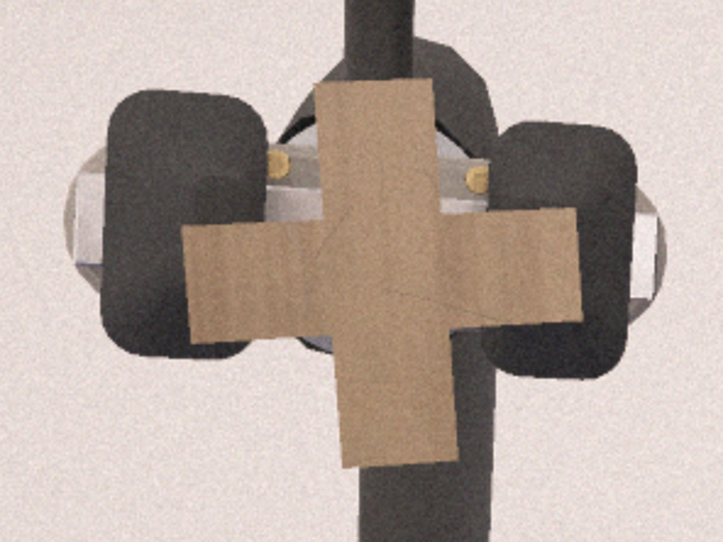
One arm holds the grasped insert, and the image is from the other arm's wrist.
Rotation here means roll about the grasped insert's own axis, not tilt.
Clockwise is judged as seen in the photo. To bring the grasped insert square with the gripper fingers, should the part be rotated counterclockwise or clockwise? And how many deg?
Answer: 6.9° clockwise
